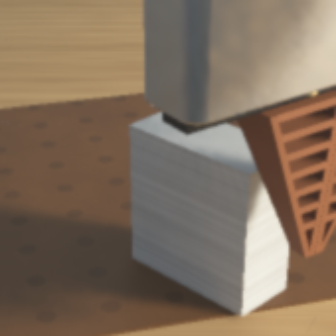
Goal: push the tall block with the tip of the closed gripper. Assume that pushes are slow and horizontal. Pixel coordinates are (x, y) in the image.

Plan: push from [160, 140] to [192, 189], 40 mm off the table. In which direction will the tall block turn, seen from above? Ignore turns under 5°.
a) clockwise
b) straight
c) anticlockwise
c
